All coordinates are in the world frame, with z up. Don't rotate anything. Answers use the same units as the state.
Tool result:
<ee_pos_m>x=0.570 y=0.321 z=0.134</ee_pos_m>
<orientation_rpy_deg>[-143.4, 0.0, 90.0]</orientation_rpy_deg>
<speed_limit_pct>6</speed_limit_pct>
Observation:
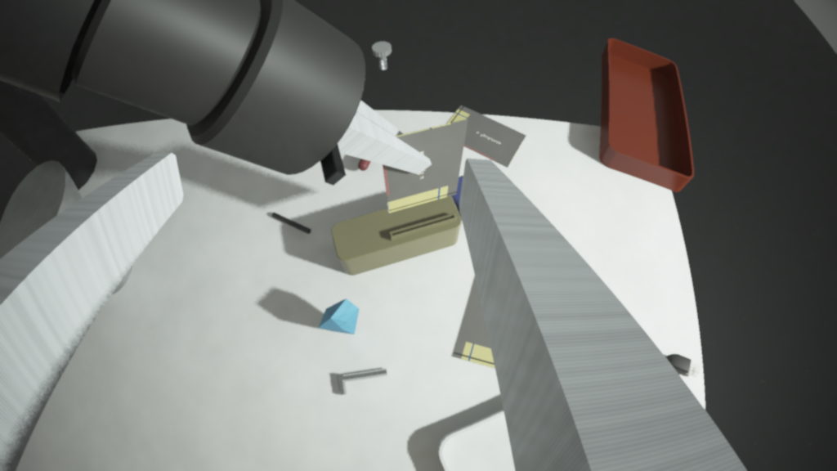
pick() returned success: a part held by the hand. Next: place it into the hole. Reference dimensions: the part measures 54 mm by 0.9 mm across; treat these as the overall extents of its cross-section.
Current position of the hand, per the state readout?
x=0.570 y=0.321 z=0.134
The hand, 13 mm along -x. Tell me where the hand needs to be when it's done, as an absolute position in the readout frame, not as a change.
x=0.557 y=0.321 z=0.134
